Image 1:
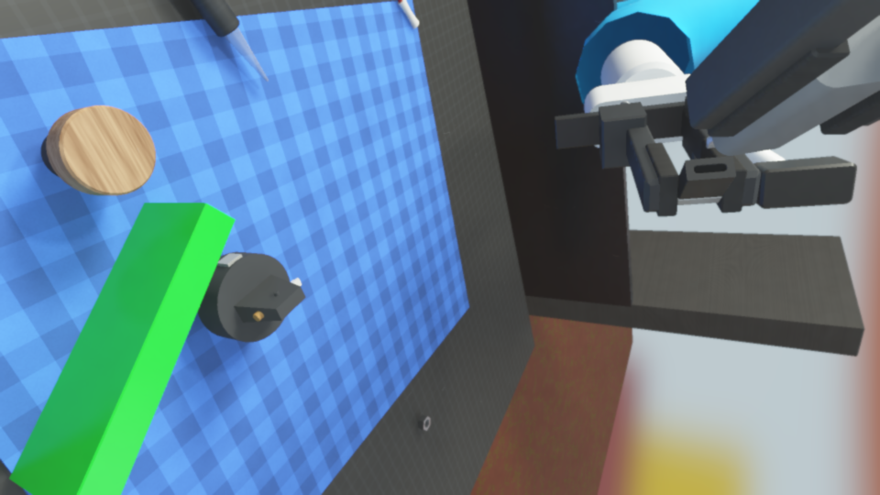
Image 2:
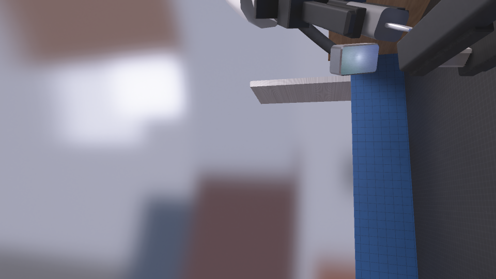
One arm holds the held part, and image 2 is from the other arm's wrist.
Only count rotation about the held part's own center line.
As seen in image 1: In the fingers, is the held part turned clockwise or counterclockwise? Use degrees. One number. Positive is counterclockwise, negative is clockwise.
7.9

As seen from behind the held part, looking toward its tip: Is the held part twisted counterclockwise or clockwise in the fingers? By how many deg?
counterclockwise, 7.9°

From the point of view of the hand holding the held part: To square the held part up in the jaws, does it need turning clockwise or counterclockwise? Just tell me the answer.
clockwise
